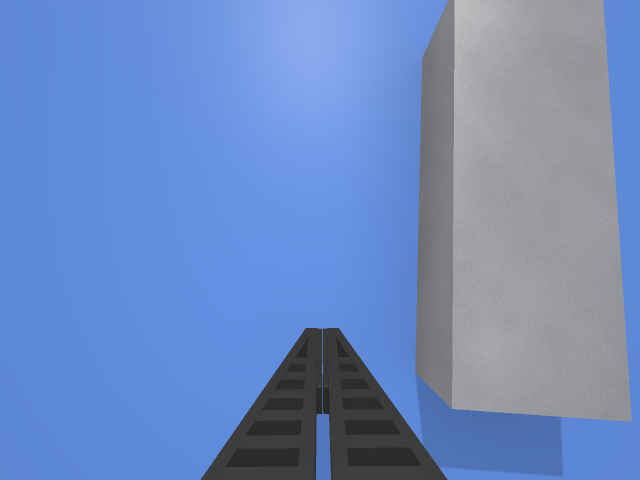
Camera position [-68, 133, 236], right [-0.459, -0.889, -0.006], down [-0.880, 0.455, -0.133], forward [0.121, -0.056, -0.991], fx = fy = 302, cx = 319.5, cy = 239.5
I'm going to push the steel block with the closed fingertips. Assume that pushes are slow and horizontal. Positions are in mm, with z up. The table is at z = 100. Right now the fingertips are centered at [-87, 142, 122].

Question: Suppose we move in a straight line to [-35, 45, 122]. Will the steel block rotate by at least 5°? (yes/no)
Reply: yes

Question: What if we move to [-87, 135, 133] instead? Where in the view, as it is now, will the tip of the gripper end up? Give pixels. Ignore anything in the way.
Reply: [342, 335]

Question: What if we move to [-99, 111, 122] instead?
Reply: [412, 329]

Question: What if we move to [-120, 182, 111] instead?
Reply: [269, 462]

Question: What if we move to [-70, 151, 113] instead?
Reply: [283, 306]

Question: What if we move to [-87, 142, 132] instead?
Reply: [322, 345]

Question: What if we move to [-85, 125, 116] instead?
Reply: [360, 309]
